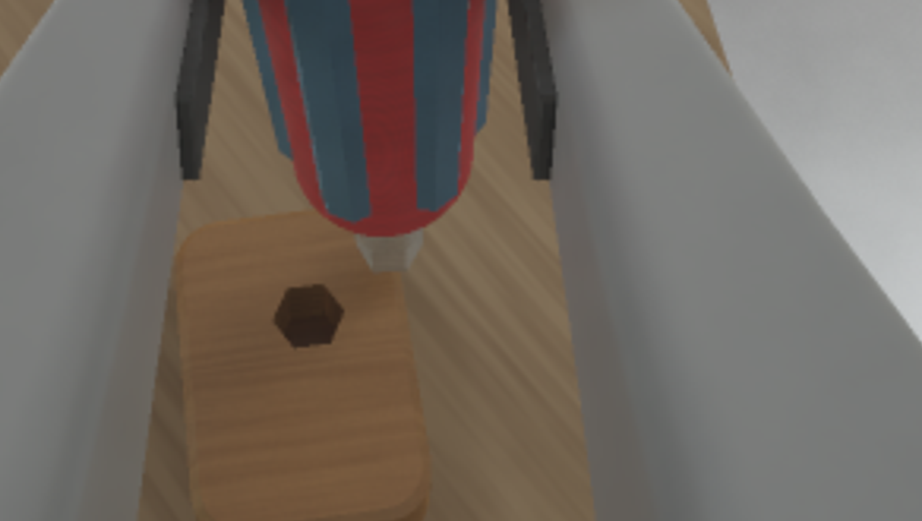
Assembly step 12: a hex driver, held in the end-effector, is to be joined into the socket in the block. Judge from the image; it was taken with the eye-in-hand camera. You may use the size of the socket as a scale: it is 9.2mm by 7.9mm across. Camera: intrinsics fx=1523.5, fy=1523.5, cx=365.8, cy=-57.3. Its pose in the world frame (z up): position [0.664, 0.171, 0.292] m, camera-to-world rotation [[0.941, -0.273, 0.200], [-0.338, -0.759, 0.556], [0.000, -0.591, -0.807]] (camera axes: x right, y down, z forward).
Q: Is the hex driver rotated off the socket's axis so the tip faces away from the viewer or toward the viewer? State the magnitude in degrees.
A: 8° away
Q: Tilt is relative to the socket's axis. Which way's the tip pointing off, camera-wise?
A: Away from the camera.
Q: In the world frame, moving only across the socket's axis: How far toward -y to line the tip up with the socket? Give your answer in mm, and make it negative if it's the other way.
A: +3.1
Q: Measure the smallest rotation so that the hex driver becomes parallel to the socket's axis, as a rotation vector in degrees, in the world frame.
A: [-7, 5, 0]
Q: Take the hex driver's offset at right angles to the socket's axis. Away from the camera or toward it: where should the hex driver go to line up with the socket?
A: Toward it
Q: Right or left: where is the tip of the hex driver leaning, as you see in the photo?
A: right
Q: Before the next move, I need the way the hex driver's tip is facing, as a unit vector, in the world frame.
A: [0.08, 0.12, -0.99]
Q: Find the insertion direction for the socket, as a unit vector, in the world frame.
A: [0.00, 0.00, -1.00]
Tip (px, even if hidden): (389, 245)
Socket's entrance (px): (308, 315)
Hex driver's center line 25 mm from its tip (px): (384, 178)
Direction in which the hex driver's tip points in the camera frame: [0.04, 0.47, 0.88]
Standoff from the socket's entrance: 5.7 mm
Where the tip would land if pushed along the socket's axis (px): (389, 264)
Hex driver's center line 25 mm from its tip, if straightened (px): (392, 147)
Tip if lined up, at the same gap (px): (307, 297)
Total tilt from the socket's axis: 9°
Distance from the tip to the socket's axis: 12.2 mm
